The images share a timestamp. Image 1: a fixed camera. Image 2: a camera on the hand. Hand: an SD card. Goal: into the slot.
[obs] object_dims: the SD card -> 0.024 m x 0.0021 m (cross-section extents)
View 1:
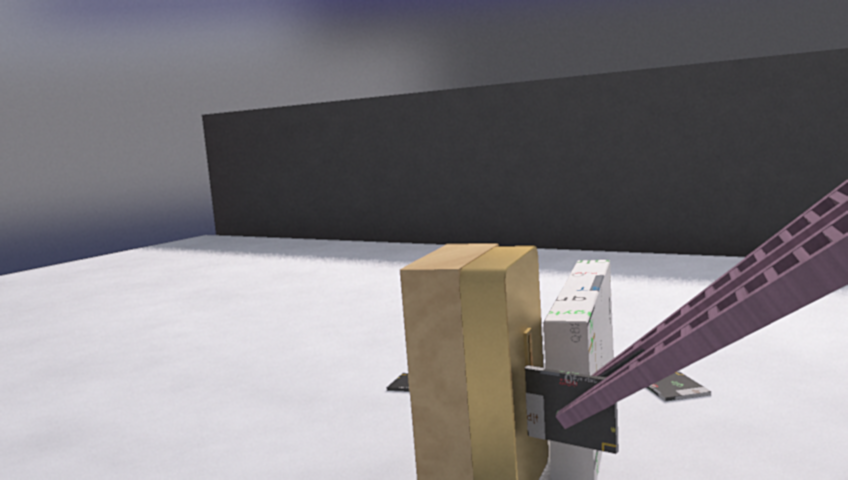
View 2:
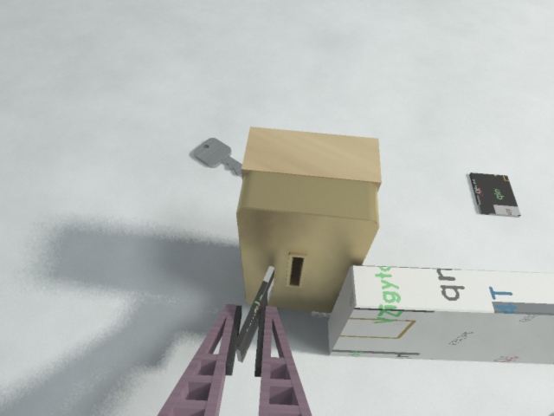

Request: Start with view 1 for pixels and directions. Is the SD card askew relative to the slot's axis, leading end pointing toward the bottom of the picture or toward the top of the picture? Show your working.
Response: Leading end at [527, 400]
30 mm back along its center line: [610, 415]
If it were straight, that would be at [617, 406]
The difference has a component of 9.4 px toward the bottom of the picture
At about 3.19 px/mm, that's 9.4 / 3.19 = 2.9 mm
Its tail end leans asin(2.9 / 30) = 6° that way, so its leading end points toward the top of the picture
=> Up
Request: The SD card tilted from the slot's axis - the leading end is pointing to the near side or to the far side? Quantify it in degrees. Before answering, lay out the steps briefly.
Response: If it were straight, the SD card would be seen about 76° from end-on
It's seen about 62° from end-on
Its tail end leans 76 - 62 = 14° to the near side, so its leading end points to the far side
=> Far side, 14°
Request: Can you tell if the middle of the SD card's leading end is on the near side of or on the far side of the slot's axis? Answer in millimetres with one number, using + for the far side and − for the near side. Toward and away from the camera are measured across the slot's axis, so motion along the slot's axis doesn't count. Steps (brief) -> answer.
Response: View 1: leading end at [527, 400], slot at [531, 370]
View 2: leading end at [271, 279], slot at [296, 272]
Let g be the gap along the axis, d the offset away from view 1's camera, and s the offset downward in view 1
s ≈ 10.3 mm
In view 1 it looks -1.1 mm out along the axis: 0.97 g + 0.24 d = -1.1
In view 2 it looks -9.8 mm across the axis (right is positive): 0.93 d - 0.37 s = -9.8
Solving: g = 0.5 mm, d = -6.4 mm
=> -6.4
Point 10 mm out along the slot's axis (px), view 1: [560, 371]
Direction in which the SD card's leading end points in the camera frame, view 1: [-0.80, -0.04, 0.60]
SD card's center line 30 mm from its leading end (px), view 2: [240, 349]
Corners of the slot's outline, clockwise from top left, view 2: [293, 257], [303, 258], [298, 286], [289, 285]
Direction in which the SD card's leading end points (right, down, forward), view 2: [0.37, -0.75, 0.54]
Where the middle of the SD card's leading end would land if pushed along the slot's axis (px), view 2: [271, 278]
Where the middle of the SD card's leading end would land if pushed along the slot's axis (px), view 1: [526, 400]
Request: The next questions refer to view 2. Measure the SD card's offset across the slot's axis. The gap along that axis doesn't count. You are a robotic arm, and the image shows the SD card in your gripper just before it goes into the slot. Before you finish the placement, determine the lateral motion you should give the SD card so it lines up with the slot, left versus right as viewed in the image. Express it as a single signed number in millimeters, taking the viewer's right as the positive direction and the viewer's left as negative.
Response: +9.6 mm
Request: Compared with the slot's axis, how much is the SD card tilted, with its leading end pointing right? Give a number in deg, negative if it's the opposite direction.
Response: 16
